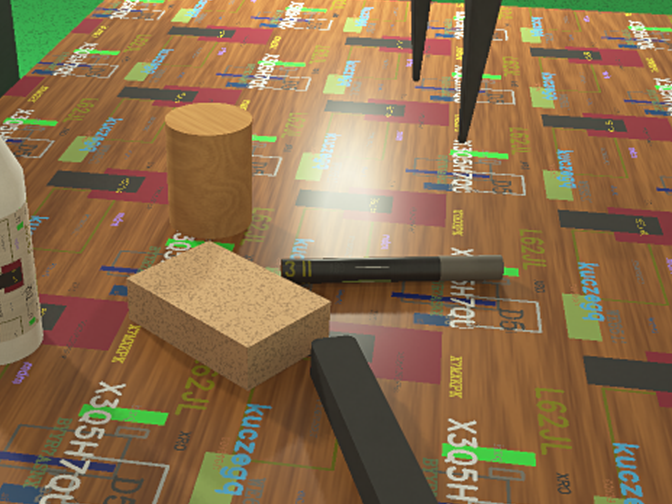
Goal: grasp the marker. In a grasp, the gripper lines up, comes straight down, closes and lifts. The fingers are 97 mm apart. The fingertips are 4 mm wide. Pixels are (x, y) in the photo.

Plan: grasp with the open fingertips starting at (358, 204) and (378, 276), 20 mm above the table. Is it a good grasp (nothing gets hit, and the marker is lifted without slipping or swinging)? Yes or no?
No
